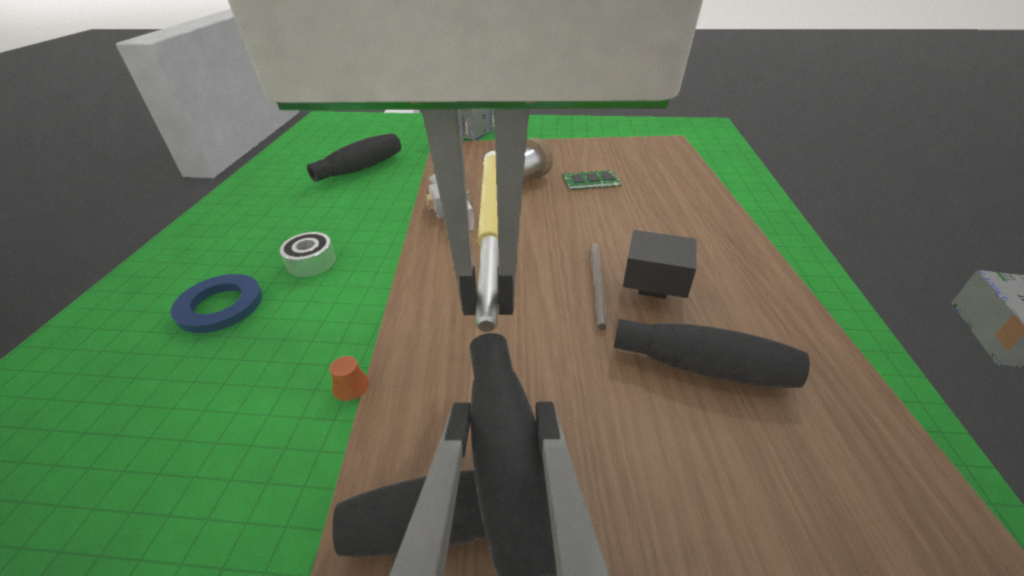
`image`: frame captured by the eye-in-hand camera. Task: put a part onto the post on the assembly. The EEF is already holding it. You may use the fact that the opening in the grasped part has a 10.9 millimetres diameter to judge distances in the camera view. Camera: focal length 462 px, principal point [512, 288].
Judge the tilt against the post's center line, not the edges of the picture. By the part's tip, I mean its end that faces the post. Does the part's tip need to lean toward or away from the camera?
It needs to lean away from the camera.
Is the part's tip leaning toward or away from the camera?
It's leaning toward the camera.
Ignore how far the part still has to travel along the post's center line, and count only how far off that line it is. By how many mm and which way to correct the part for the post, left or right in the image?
1 mm left
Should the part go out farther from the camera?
No
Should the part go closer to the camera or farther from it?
Closer
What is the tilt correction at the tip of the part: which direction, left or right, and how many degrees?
Right, 10°
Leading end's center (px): [488, 344]
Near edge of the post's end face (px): [486, 320]
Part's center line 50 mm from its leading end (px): [508, 451]
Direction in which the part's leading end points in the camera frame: [-0.18, -0.70, 0.69]
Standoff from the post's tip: 9 mm
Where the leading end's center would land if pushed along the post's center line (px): [488, 330]
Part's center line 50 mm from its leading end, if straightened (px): [484, 448]
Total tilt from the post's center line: 11°
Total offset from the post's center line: 3 mm
